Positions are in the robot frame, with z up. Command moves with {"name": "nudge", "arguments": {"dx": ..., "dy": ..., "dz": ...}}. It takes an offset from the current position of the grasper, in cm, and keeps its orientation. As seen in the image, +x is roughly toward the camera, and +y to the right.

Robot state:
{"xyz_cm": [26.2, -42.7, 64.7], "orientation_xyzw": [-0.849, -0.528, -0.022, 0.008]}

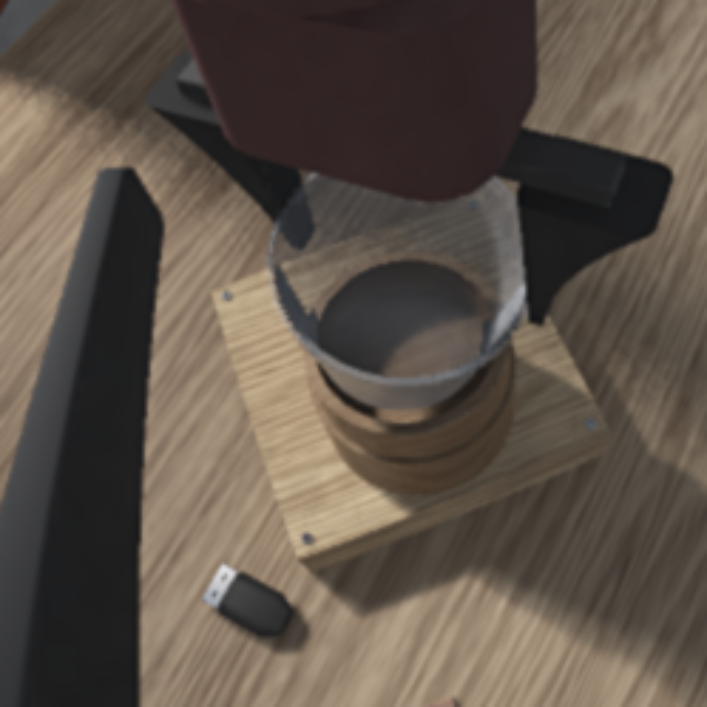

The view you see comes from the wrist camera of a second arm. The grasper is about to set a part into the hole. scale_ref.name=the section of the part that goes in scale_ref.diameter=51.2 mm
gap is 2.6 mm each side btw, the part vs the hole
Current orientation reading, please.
[-0.849, -0.528, -0.022, 0.008]
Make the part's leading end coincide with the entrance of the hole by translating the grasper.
{"name": "nudge", "arguments": {"dx": -0.1, "dy": 0.1, "dz": -0.8}}
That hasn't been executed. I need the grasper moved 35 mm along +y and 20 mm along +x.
{"name": "nudge", "arguments": {"dx": 2.0, "dy": 3.5, "dz": 0.0}}
